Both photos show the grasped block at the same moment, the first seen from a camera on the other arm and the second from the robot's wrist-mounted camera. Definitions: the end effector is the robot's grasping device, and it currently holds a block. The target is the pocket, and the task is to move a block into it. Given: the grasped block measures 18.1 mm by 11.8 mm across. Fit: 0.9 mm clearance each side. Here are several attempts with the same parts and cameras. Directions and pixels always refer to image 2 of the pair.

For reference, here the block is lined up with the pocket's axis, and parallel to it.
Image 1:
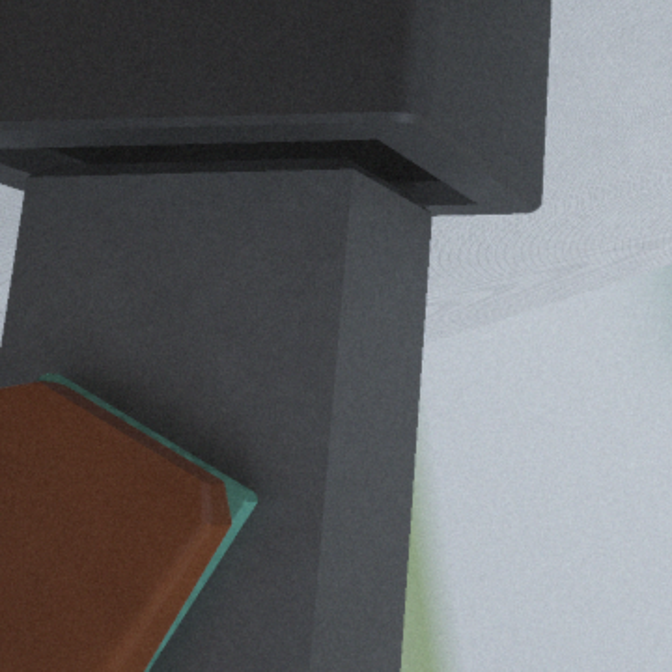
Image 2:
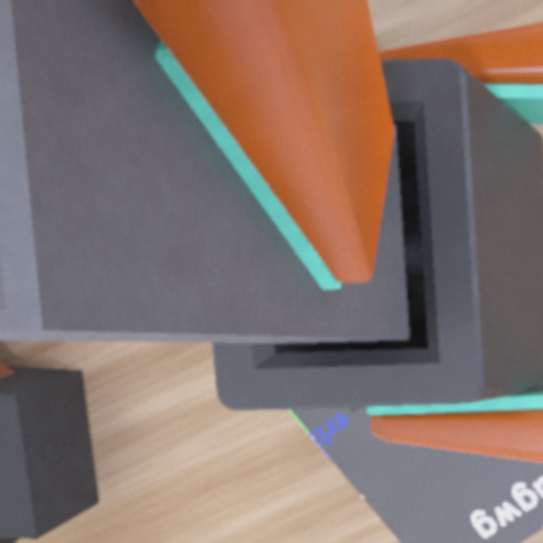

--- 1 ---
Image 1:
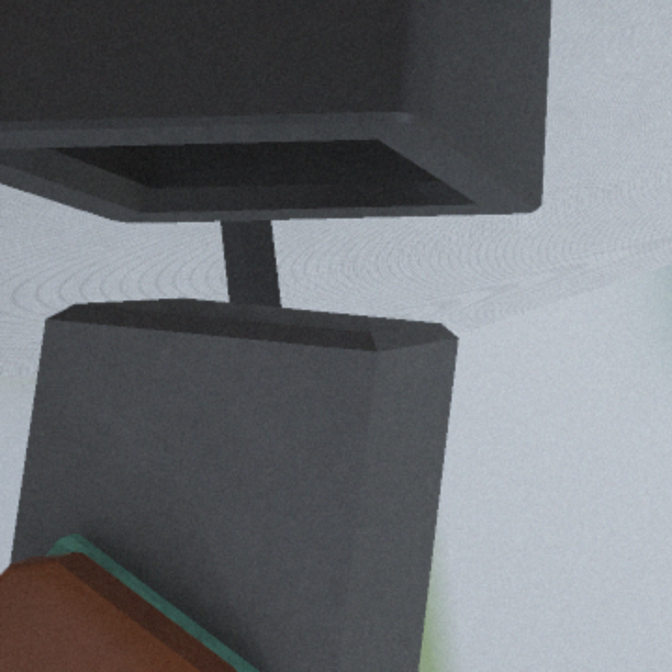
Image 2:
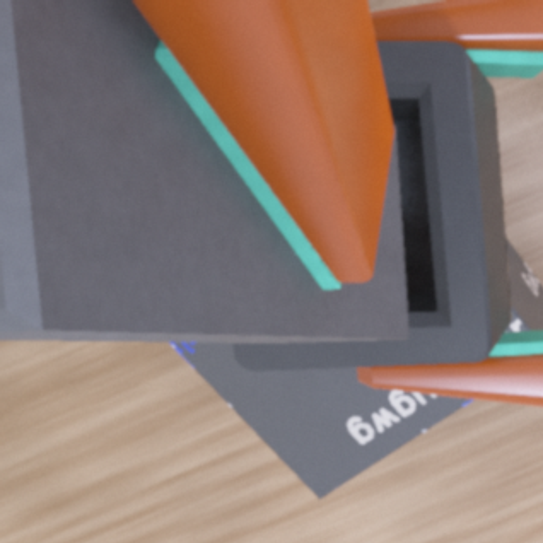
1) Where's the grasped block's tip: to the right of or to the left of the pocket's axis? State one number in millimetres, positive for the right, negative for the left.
0.3
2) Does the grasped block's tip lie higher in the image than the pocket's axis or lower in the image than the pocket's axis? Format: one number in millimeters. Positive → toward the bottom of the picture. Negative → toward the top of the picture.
2.4
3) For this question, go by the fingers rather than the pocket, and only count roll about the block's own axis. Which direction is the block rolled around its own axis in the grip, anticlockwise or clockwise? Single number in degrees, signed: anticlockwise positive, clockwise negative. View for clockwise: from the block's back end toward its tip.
0
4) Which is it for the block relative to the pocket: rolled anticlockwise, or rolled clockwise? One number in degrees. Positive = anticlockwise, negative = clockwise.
0
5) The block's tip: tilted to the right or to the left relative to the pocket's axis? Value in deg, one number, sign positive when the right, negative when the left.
10
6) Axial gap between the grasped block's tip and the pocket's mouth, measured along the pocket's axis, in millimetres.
8.2 mm

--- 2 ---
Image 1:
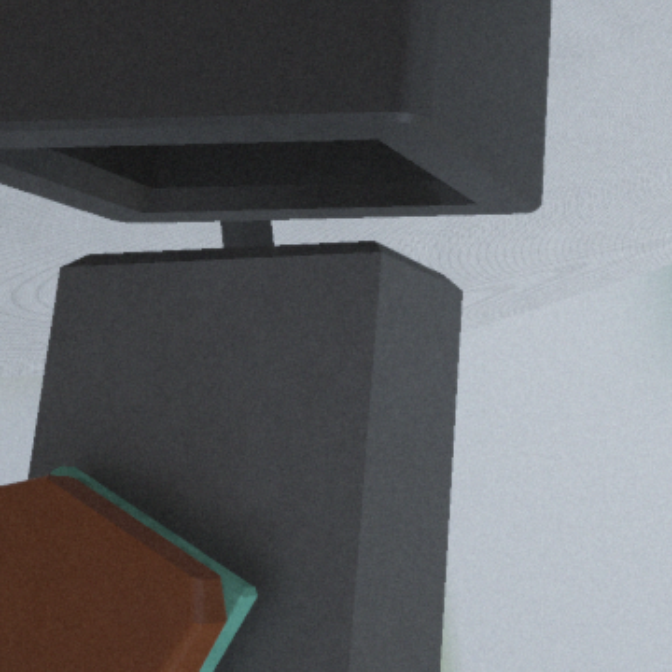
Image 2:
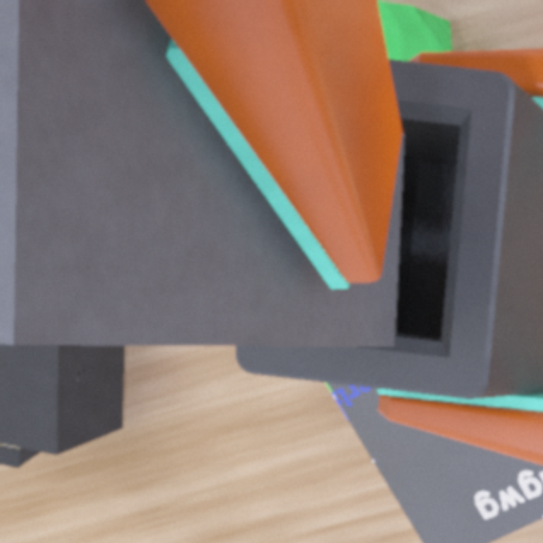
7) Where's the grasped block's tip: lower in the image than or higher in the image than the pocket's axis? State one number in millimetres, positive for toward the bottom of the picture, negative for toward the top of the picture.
2.0
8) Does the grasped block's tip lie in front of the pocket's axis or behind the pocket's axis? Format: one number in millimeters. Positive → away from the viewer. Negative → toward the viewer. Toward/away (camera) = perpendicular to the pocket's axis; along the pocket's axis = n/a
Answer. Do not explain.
0.8
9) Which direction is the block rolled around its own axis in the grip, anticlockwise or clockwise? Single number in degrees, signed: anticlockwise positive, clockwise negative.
-6
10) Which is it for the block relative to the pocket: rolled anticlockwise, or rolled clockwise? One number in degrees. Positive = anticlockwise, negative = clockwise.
2
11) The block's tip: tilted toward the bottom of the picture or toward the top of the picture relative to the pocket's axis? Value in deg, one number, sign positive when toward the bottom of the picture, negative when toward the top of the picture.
-1
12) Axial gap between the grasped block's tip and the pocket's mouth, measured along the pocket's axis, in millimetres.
5.1 mm
